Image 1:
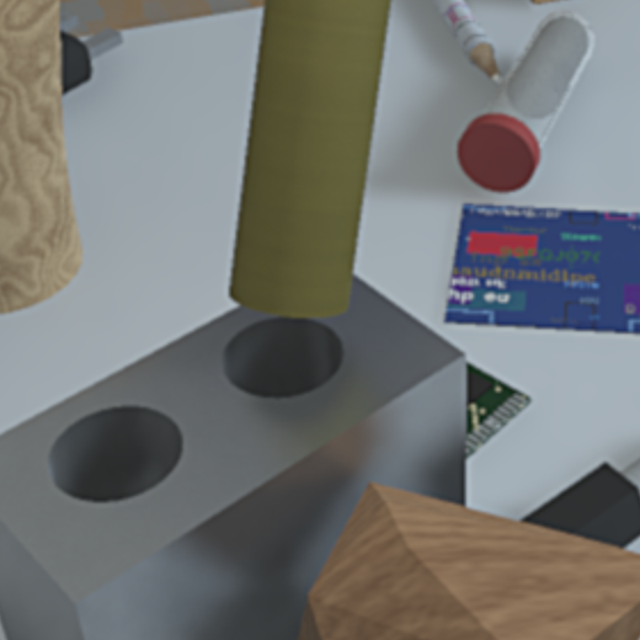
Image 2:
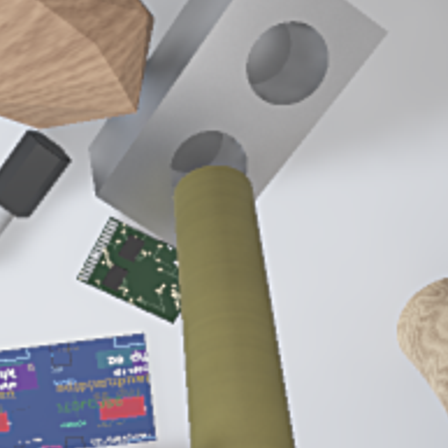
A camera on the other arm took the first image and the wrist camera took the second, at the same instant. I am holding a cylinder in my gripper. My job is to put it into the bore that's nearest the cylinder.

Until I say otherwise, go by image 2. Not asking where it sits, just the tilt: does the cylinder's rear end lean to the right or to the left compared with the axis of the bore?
Left
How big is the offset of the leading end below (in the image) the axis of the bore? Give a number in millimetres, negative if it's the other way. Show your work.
Leading end at (212, 194), bore at (208, 169)
Gap along the axis ≈ 9.8 mm
Pushed straight in, it lands at (206, 185)
Its miss has a component of 16.6 px toward the bottom of the picture
Scale that way ≈ 3.23 px/mm
Offset = 16.6 / 3.23 = 5.1 mm
Answer: 5.1
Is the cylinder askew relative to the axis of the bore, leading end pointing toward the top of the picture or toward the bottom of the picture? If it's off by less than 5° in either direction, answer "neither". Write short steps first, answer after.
Leading end at (212, 194)
50 mm back along its center line: (228, 331)
If it were straight, that would be at (251, 256)
The difference has a component of 84.3 px toward the bottom of the picture
At about 3.8 px/mm, that's 84.3 / 3.8 = 22.2 mm
Its rear end leans asin(22.2 / 50) = 26° that way, so its leading end points toward the top of the picture
Answer: Up
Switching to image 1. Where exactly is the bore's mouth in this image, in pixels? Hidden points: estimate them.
(282, 355)
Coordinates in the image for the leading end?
(288, 299)
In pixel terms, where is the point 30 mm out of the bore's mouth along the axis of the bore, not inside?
(269, 231)
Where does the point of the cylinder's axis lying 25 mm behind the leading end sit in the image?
(305, 172)
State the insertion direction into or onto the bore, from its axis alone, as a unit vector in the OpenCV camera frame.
[-0.03, 0.81, 0.59]
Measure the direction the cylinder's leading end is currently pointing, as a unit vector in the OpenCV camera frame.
[-0.16, 0.97, 0.18]
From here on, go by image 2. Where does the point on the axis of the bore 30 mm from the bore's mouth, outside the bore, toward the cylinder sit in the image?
(228, 198)
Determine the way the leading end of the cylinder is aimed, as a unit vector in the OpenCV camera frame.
[0.07, -0.76, 0.65]
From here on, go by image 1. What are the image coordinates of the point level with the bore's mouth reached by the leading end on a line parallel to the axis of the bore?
(292, 338)
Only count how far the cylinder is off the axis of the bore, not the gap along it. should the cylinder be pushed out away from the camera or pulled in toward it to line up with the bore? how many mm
pulled in toward the camera, 4.6 mm
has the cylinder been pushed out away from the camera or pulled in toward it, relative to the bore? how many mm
pushed out away from the camera, 4.6 mm
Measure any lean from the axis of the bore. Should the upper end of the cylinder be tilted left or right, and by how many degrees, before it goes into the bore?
Left, 13 degrees
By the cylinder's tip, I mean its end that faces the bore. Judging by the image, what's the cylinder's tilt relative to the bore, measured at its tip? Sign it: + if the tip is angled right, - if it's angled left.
-13°
